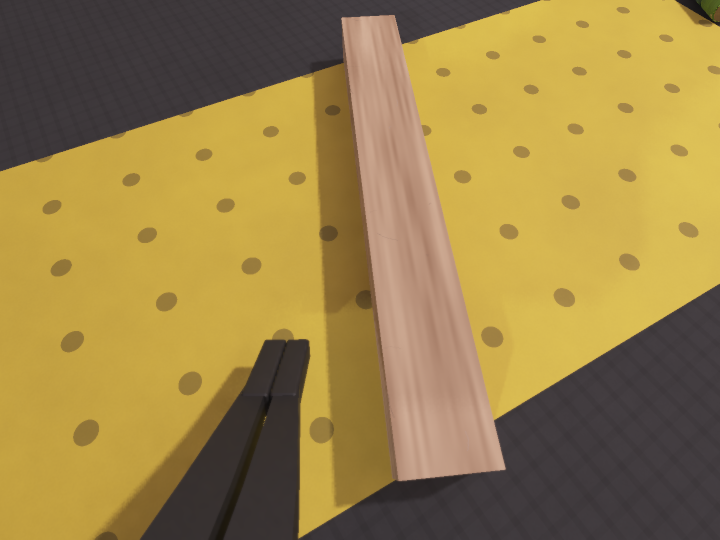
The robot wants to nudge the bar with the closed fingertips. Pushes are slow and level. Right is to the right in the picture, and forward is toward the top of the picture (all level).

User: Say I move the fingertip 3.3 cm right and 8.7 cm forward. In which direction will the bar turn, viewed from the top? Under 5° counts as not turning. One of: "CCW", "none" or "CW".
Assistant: none

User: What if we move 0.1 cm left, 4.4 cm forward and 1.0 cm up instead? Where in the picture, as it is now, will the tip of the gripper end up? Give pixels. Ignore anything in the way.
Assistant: [289, 232]

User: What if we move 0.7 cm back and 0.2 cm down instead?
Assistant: [286, 368]

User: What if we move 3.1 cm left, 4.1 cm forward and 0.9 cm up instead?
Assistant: [215, 240]
